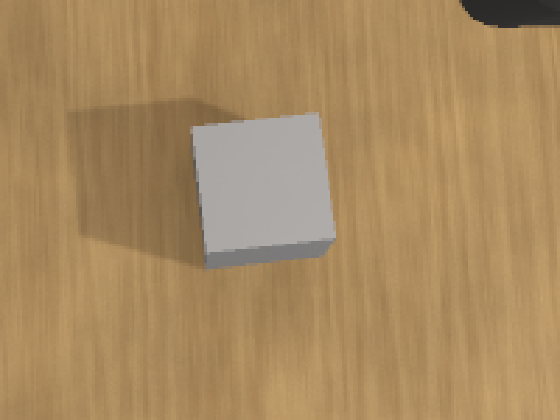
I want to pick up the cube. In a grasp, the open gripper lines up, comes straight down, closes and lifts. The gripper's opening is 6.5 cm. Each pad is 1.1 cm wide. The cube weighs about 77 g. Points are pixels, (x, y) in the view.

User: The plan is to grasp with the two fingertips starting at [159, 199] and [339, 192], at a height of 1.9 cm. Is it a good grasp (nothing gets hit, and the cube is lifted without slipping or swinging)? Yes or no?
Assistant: Yes
